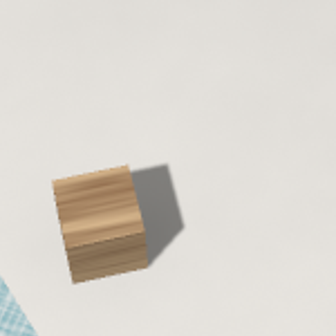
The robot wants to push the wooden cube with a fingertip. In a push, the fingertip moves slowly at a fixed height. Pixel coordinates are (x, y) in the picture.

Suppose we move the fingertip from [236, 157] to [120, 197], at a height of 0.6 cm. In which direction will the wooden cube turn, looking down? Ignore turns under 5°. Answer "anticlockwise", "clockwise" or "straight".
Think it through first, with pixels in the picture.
In the picture, it goes mostly left.
The center of mass is at [100, 224]. Projected to the push's height, it's at [101, 234].
The push's line passes above the center of mass.
Pushing left, above the center of mass, turns it counterclockwise.
Answer: anticlockwise
